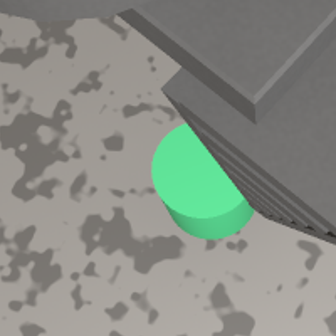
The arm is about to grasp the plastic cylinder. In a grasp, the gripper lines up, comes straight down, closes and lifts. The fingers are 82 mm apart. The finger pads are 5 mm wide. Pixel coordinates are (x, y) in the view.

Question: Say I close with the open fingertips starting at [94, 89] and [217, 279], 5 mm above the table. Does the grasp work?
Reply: No
